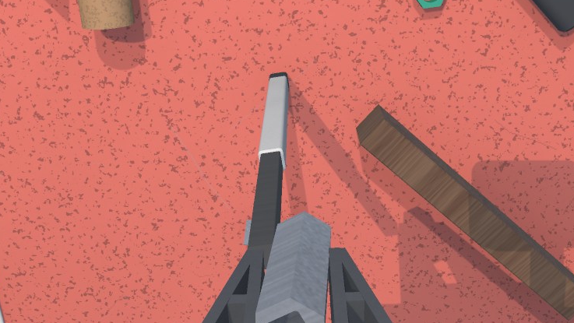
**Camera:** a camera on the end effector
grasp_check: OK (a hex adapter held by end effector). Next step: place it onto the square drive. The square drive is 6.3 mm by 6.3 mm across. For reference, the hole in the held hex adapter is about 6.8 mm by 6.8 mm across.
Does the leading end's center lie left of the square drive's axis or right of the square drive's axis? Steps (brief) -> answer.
Leading end at (304, 238), square drive at (262, 257)
Gap along the axis ≈ 5.3 mm
Pushed straight on, it lands at (303, 227)
Its miss has a component of 39.8 px right
Scale that way ≈ 4.32 px/mm
Offset = 39.8 / 4.32 = 9.2 mm
Answer: Right

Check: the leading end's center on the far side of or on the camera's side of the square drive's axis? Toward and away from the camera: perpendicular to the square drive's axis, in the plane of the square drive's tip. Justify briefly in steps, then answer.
Leading end at (304, 238), square drive at (262, 257)
Gap along the axis ≈ 5.3 mm
Pushed straight on, it lands at (303, 227)
Its miss has a component of 30.9 px towards the camera
Scale that way ≈ 3.86 px/mm
Offset = 30.9 / 3.86 = 8.0 mm
Answer: Camera's side

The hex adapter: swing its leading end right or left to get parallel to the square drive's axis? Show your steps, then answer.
Leading end at (304, 238)
30 mm back along its center line: (292, 313)
If it were straight, that would be at (305, 316)
The difference has a component of 13.5 px left
At about 5.52 px/mm, that's 13.5 / 5.52 = 2.4 mm
Its tail end leans asin(2.4 / 30) = 5° that way, so its leading end points right
Answer: Left

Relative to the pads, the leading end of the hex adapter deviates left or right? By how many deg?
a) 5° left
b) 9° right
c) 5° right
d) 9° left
c

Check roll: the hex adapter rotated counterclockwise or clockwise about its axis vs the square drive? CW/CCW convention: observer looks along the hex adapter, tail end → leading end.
Counterclockwise

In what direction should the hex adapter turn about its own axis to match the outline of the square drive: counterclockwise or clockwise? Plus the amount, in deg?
20° clockwise

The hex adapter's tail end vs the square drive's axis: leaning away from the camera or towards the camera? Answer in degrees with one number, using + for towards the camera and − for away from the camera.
1
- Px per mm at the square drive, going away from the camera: 3.8
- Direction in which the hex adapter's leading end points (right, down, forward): [0.07, -0.30, 0.95]
